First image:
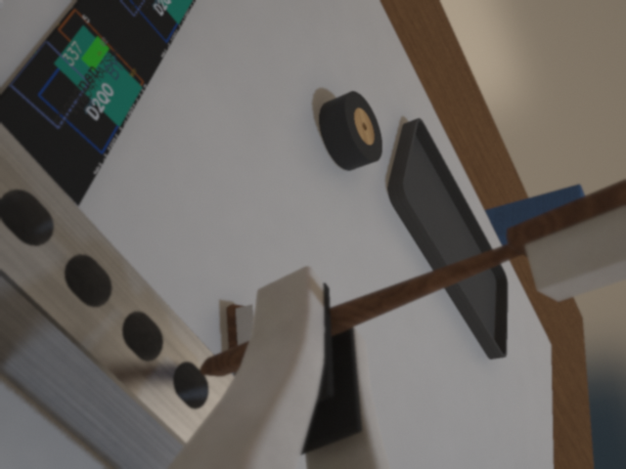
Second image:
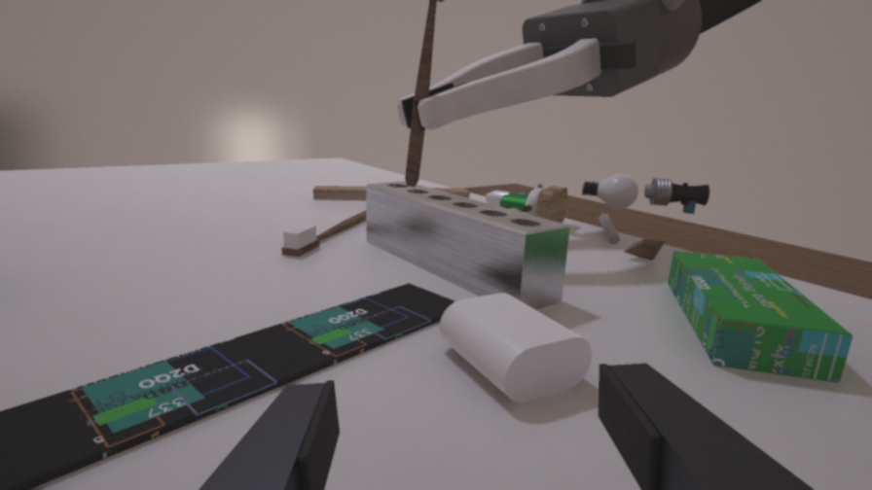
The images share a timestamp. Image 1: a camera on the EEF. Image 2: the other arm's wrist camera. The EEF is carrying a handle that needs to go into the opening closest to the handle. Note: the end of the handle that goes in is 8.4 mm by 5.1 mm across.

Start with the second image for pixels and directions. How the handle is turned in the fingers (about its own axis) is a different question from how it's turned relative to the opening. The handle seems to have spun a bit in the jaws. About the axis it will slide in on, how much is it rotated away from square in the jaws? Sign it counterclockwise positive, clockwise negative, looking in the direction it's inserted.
28°
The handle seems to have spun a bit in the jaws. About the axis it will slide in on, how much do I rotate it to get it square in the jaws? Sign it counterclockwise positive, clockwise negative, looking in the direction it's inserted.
-28°
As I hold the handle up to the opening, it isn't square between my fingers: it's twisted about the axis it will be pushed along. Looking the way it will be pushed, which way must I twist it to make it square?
Clockwise
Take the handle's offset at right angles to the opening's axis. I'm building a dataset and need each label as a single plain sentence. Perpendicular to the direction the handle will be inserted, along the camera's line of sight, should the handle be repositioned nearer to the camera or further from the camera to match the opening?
It should be repositioned further from the camera.
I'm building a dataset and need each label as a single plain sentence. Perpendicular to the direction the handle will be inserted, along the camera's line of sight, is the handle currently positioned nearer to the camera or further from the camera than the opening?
It is positioned nearer to the camera.
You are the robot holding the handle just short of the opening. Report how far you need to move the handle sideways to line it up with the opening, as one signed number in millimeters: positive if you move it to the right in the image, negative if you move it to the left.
+4 mm
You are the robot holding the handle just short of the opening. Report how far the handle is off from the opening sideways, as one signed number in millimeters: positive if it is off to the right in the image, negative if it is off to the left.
-4 mm
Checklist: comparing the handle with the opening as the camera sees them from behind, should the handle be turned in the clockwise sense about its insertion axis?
Yes
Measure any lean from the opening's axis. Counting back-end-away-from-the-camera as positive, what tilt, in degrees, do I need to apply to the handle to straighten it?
8 degrees
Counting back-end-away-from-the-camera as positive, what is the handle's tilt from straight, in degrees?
-8 degrees
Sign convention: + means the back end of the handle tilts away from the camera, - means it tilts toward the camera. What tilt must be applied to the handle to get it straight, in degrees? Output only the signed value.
+8
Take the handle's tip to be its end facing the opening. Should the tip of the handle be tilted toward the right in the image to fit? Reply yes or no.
yes
